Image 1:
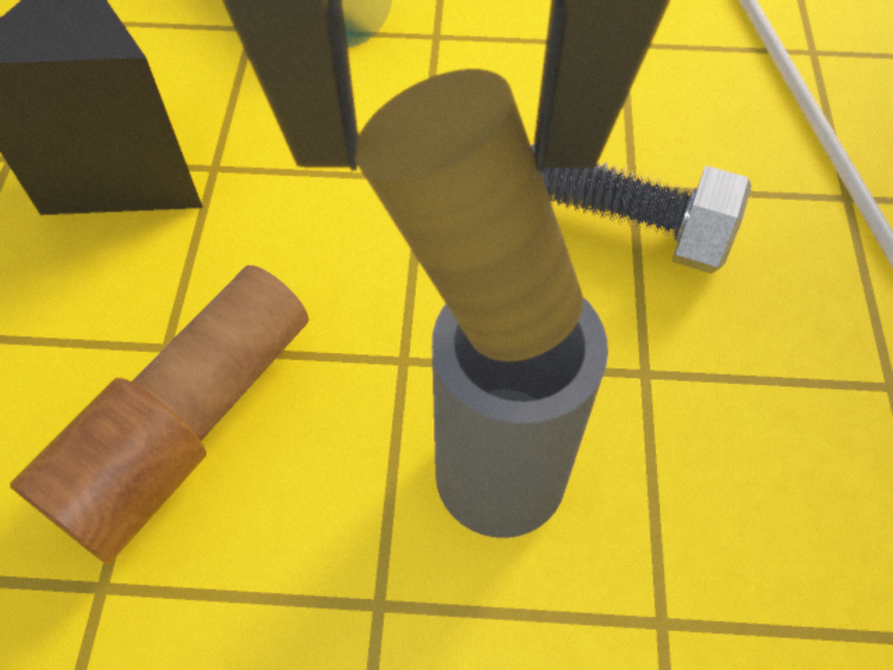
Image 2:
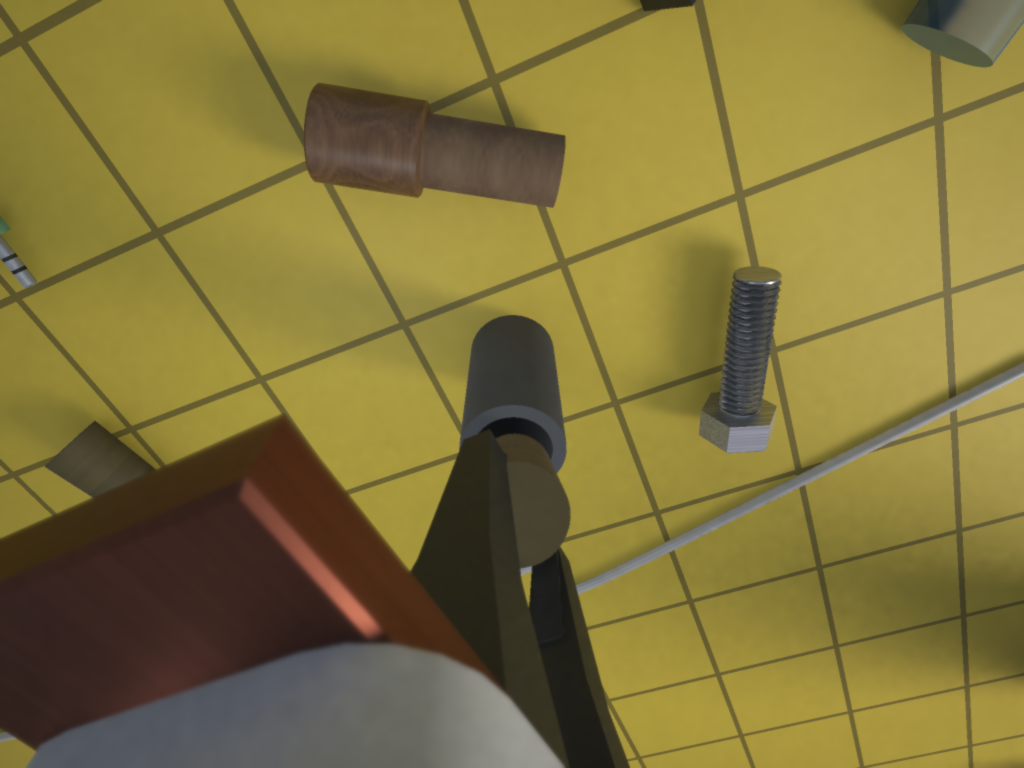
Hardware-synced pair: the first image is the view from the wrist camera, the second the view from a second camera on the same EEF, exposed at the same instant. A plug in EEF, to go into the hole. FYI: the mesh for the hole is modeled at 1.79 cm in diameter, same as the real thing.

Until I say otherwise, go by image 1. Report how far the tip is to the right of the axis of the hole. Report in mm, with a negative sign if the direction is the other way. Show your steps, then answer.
Tip at [523, 312], hole at [519, 342]
Gap along the axis ≈ 7.2 mm
Pushed straight in, it lands at [519, 340]
Its miss has a component of 0.3 px to the left
Scale that way ≈ 7.35 px/mm
Offset = 0.3 / 7.35 = 0.0 mm
So: 0.0
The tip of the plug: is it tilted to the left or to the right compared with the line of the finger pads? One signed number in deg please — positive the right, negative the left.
22
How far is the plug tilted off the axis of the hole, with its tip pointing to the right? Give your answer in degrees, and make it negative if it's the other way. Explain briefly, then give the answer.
Tip at [523, 312]
30 mm back along its center line: [434, 129]
If it were straight, that would be at [547, 149]
The difference has a component of 116.9 px to the left
At about 9.75 px/mm, that's 116.9 / 9.75 = 12.0 mm
Its back end leans asin(12.0 / 30) = 24° that way, so its tip points to the right
So: 24
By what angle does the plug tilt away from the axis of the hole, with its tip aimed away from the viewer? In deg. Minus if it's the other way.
-7
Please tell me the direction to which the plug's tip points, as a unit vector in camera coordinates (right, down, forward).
[0.37, 0.63, 0.68]
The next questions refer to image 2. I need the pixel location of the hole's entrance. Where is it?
[512, 450]
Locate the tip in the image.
[514, 470]
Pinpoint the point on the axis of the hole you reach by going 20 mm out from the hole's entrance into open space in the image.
[513, 511]
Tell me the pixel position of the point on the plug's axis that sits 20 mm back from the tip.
[515, 496]
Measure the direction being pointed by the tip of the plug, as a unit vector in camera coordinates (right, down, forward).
[0.00, -0.10, 1.00]
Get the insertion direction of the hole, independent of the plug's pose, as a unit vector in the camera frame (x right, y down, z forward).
[0.00, -0.50, 0.86]
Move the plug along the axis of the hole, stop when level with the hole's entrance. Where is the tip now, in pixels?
[514, 450]
